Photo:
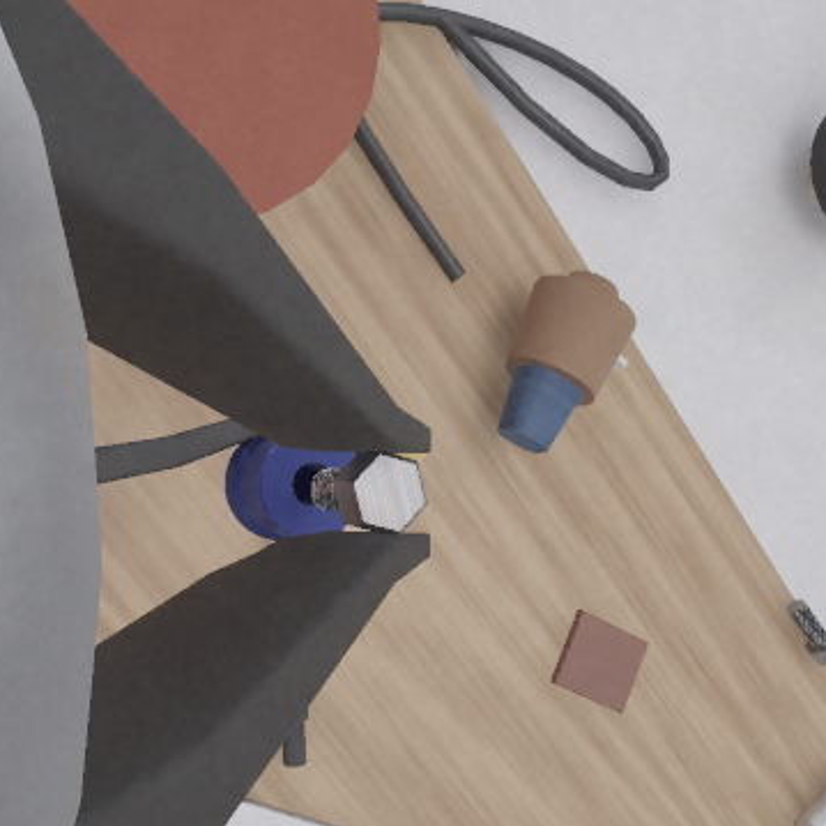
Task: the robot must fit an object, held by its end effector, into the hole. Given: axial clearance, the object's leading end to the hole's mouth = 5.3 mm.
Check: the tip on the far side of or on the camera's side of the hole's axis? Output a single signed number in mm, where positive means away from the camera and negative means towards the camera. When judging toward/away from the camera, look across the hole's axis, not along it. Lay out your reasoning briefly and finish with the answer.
Tip at (329, 489), hole at (314, 484)
Gap along the axis ≈ 5.3 mm
Pushed straight in, it lands at (320, 489)
Its miss has a component of 6.8 px away from the camera
Scale that way ≈ 5.02 px/mm
Offset = 6.8 / 5.02 = 1.4 mm
Final answer: 1.4
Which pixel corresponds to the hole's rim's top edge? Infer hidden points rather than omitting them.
(314, 462)
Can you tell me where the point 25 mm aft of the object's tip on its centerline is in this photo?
(380, 492)
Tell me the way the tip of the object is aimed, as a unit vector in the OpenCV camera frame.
[-0.39, -0.01, 0.92]
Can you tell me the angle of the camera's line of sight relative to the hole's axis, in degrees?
18°
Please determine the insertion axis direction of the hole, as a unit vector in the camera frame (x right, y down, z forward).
[-0.38, 0.00, 0.92]
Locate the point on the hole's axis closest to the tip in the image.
(322, 484)
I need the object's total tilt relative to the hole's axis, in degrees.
1°
